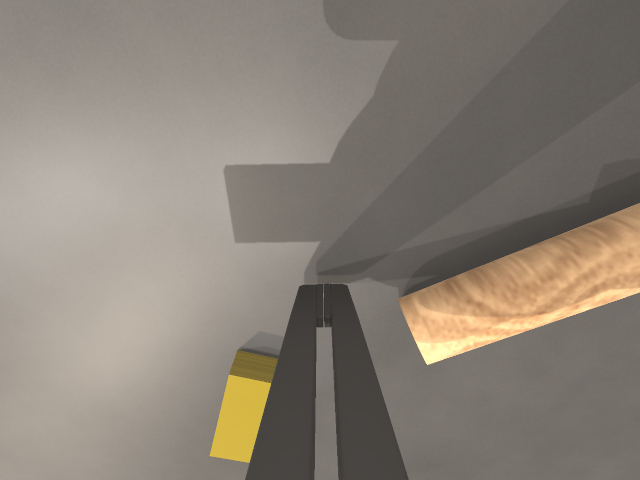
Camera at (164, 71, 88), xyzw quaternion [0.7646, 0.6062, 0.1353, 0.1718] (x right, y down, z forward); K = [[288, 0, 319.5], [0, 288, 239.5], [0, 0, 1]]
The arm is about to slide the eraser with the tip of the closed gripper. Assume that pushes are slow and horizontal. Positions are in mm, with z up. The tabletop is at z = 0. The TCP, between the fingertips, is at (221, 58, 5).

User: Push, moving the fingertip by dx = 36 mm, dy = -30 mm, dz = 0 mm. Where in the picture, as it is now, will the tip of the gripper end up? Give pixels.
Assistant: (271, 373)

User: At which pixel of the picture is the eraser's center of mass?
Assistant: (247, 410)

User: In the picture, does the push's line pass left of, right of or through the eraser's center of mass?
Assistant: Through it

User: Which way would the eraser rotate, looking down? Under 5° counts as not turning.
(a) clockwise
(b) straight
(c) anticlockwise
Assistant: b
